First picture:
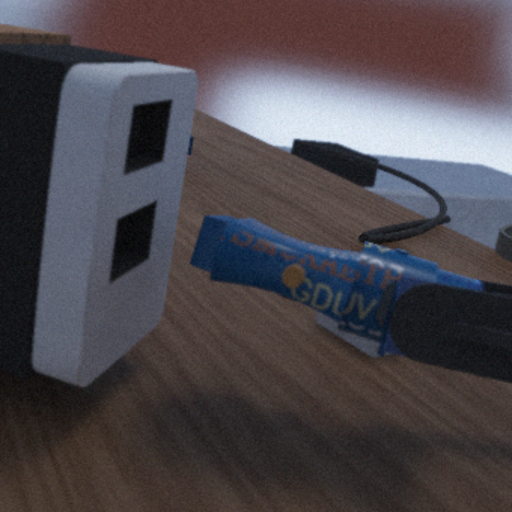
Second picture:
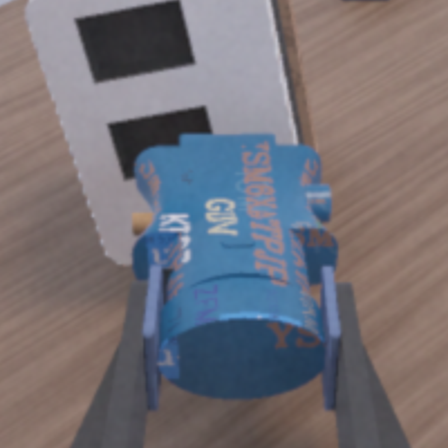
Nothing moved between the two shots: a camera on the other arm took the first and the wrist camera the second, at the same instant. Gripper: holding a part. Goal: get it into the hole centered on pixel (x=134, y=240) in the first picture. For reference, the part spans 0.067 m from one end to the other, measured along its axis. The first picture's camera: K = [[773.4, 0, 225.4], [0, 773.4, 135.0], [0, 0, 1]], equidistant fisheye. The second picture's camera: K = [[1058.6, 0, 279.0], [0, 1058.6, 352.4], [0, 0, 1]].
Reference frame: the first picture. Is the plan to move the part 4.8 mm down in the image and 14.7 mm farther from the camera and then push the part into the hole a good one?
Not yet. That move goes the wrong way. Swing the part's tail end 5 deg up in the image and 4 deg closer to the camera, pivoting on its tip. Turn it 12 deg counterclockwise, as seen from its tail end. Move the part 4.8 mm down in the image and 14.7 mm closer to the camera. Then guide it straight in.

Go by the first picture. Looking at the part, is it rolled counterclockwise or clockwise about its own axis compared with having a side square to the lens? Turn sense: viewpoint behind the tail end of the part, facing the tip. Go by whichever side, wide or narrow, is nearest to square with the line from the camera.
Counterclockwise
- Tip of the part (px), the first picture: (206, 238)
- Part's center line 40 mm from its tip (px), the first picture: (360, 288)
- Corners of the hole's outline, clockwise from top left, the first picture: (117, 220), (156, 202), (148, 257), (109, 282)
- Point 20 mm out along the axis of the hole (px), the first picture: (214, 261)
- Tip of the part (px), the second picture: (227, 157)
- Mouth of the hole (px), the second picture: (164, 143)
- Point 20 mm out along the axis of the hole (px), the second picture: (158, 185)
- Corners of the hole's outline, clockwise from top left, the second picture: (108, 124), (204, 106), (218, 162), (125, 179)
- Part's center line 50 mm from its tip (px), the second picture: (238, 299)
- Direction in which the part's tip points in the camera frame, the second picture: [-0.08, -0.68, 0.73]
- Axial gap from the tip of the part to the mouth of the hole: 12.9 mm
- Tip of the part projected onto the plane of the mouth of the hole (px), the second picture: (228, 131)
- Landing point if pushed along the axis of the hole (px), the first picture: (158, 226)

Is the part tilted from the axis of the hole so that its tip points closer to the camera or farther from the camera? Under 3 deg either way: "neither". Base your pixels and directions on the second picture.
Closer

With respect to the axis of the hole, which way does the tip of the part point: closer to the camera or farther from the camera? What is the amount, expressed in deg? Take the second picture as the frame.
Closer, 5 deg

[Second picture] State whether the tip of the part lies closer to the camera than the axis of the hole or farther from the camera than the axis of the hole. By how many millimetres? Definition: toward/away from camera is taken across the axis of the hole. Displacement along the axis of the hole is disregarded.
Closer, 4.9 mm

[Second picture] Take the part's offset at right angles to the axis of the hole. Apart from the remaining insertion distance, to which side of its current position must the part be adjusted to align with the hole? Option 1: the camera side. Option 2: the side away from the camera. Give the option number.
2

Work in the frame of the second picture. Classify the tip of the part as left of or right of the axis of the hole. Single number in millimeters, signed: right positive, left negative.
14.7

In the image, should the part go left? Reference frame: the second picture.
Yes

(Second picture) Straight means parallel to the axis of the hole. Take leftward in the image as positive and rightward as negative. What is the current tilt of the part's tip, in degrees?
4°
